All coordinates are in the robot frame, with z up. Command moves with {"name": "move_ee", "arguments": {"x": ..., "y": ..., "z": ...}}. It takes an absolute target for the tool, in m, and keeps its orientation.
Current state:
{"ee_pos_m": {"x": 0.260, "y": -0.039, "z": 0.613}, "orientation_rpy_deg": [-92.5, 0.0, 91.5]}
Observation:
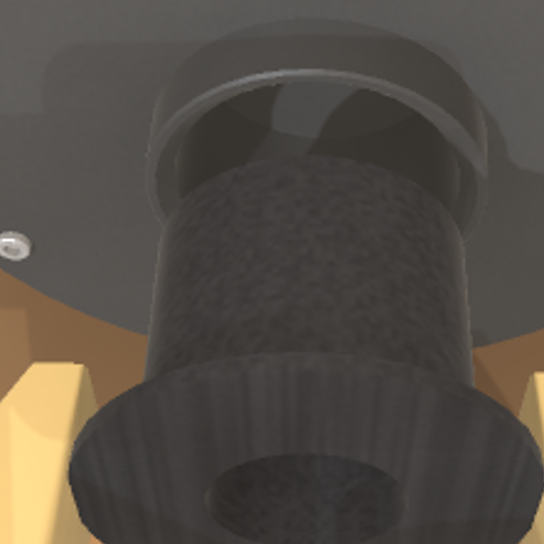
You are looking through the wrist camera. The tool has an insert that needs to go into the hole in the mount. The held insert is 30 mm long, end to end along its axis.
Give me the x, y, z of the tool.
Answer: {"x": 0.260, "y": -0.039, "z": 0.613}

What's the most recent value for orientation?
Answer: [-92.5, 0.0, 91.5]
